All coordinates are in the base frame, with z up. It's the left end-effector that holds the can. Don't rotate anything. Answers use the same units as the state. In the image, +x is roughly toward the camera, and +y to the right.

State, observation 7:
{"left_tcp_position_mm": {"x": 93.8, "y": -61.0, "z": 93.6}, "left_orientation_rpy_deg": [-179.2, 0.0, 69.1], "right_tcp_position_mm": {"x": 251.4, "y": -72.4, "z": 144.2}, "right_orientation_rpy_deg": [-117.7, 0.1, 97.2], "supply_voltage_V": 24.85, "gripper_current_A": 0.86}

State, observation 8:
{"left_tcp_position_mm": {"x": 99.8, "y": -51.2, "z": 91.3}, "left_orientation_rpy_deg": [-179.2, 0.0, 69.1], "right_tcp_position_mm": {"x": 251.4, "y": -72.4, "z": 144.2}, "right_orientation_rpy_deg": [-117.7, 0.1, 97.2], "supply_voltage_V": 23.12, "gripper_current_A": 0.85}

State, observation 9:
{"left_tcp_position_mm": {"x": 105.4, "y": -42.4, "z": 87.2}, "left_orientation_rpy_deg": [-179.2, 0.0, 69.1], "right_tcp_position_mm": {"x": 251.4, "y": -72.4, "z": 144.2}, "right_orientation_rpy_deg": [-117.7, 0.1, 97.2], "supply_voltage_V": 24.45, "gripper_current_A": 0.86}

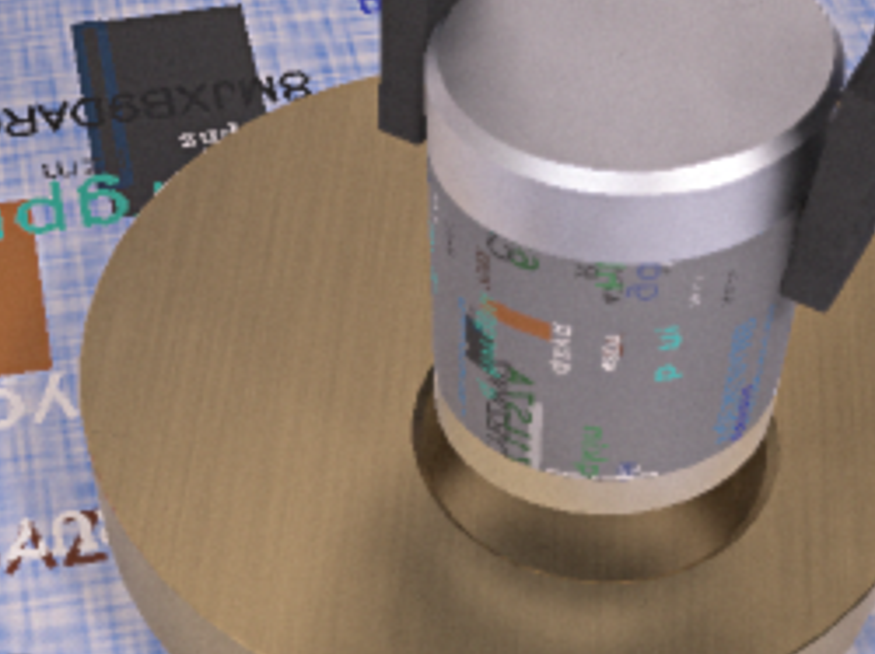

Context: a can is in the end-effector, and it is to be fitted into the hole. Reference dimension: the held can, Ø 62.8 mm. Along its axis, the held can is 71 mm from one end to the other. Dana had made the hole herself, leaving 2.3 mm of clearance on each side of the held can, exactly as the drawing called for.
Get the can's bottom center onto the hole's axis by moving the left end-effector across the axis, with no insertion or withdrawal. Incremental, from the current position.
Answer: {"x": -0.6, "y": 0.3, "z": 0.0}

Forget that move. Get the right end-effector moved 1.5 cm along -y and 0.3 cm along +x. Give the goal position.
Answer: {"x": 254.4, "y": -87.4, "z": 144.2}

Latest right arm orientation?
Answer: [-117.7, 0.1, 97.2]
